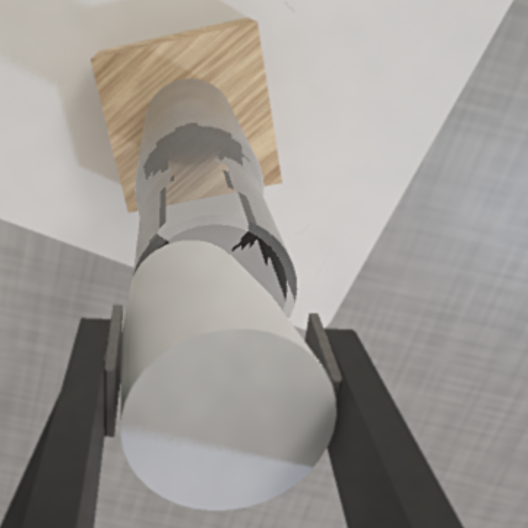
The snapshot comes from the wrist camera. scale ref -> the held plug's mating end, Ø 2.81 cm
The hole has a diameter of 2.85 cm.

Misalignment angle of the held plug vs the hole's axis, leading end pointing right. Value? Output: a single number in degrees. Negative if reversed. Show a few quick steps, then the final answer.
Leading end at (187, 294)
30 mm back along its center line: (217, 387)
If it were straight, that would be at (193, 390)
The difference has a component of 24.0 px right
At about 6.73 px/mm, that's 24.0 / 6.73 = 3.6 mm
Its back end leans asin(3.6 / 30) = 7° that way, so its leading end points left
=> -7
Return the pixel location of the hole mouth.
(213, 291)
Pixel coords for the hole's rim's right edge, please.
(287, 284)
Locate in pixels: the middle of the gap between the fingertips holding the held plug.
(212, 340)
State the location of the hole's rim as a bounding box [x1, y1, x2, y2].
[142, 224, 287, 353]
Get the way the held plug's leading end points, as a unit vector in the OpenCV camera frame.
[-0.08, -0.32, 0.94]
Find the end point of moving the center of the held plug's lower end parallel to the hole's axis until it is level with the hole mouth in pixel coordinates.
(187, 290)
